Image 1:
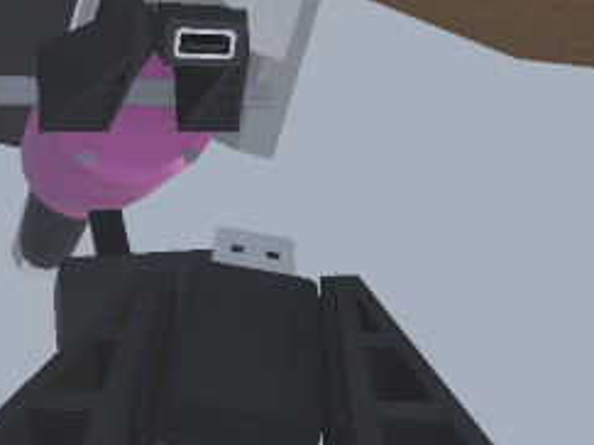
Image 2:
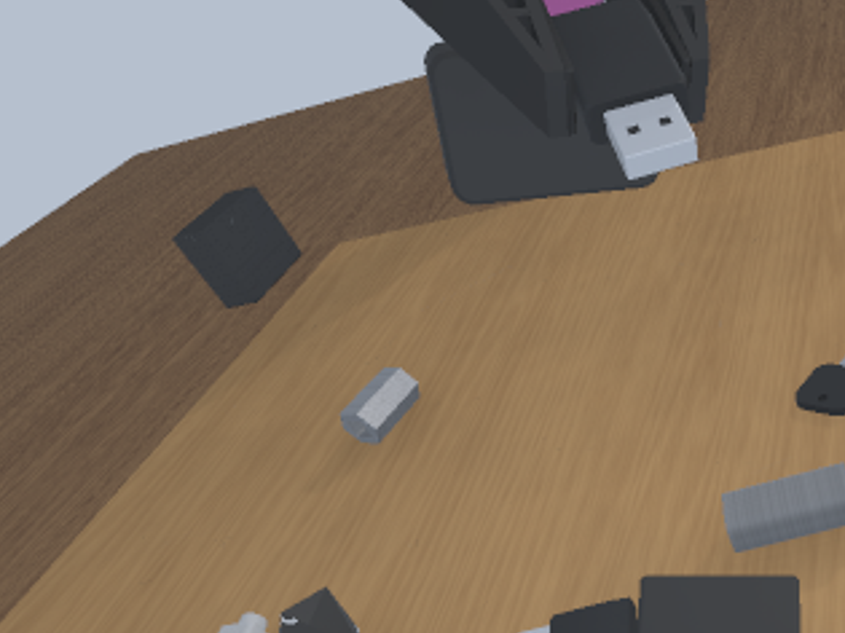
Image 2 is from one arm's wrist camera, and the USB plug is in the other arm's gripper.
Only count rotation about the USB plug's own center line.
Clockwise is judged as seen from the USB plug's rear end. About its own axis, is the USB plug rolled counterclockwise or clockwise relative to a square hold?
Clockwise
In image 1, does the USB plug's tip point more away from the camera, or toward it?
Away
